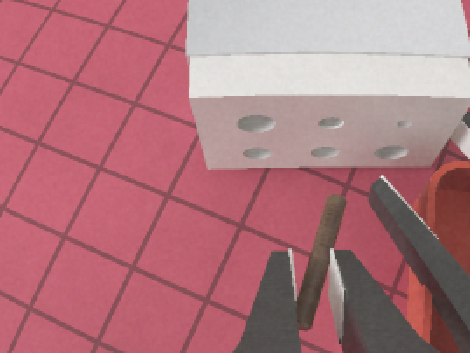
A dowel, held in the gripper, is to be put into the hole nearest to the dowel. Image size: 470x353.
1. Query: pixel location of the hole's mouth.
(331, 123)
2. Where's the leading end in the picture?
(337, 198)
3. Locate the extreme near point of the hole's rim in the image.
(331, 118)
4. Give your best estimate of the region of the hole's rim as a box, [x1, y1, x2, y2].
[319, 118, 342, 128]
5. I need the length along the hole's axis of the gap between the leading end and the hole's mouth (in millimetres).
26.5 mm
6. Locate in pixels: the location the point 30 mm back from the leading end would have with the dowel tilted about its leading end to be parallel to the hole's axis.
(342, 305)
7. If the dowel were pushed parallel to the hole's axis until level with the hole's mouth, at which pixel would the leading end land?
(332, 113)
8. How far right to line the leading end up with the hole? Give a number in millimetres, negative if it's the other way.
-0.4
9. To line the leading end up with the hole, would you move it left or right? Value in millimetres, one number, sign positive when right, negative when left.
-0.4
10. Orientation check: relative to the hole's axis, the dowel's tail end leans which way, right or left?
Left
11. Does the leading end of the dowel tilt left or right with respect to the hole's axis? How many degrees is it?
Right, 16 deg
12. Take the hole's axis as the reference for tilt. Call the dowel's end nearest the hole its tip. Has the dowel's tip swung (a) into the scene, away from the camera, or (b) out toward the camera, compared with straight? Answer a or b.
a
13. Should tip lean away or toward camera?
toward
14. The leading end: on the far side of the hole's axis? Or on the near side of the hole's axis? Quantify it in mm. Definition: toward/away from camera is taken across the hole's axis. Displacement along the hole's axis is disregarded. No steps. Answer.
Near side, 6.9 mm
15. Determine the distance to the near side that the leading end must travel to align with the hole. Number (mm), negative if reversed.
-6.9
